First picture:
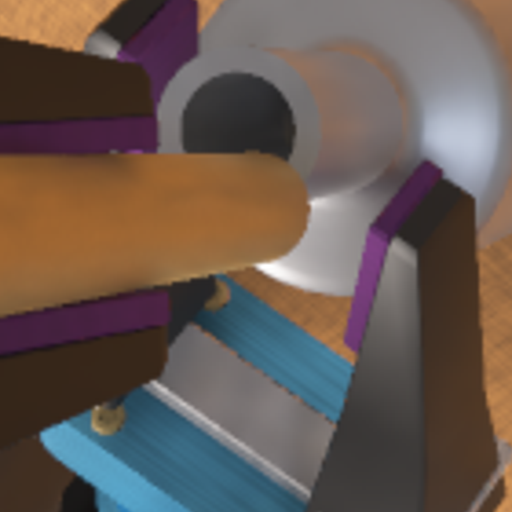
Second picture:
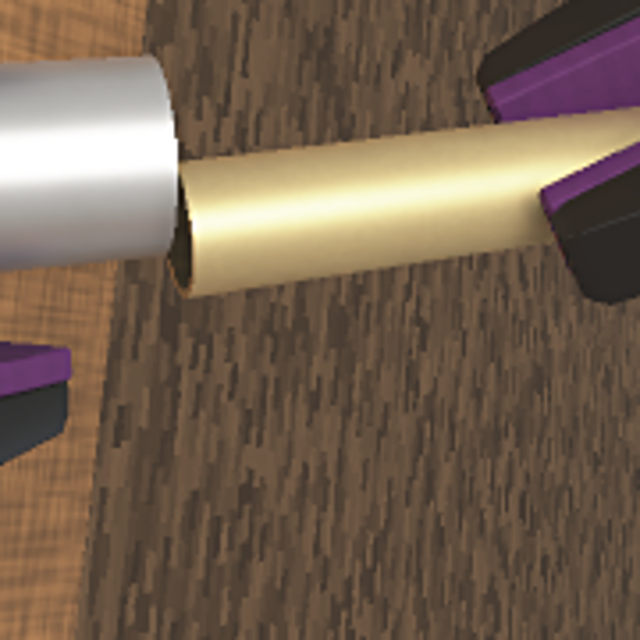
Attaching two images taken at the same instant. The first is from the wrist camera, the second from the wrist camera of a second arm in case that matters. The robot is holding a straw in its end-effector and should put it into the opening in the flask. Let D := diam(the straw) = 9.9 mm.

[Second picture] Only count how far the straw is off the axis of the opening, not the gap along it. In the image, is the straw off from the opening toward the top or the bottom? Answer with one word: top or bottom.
bottom
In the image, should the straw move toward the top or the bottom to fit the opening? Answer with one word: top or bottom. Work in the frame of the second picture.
top
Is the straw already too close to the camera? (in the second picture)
Yes
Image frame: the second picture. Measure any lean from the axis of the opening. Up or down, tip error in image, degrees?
Down 3°
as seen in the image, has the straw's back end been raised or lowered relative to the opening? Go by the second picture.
it's been raised.
